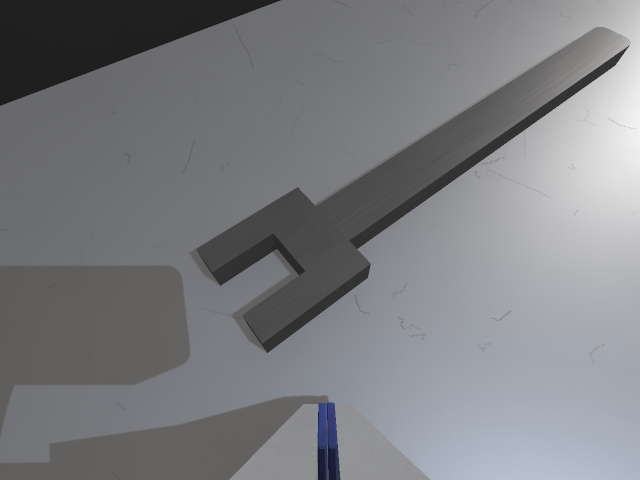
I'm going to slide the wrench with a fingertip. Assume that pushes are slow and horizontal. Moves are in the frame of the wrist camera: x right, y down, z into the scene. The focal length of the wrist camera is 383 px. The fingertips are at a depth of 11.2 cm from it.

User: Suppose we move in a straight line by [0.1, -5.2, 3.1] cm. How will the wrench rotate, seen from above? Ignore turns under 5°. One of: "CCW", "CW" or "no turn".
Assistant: CW

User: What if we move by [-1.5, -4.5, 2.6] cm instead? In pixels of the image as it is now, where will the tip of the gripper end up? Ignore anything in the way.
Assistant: [283, 268]

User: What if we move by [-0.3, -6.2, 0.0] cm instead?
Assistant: [317, 219]
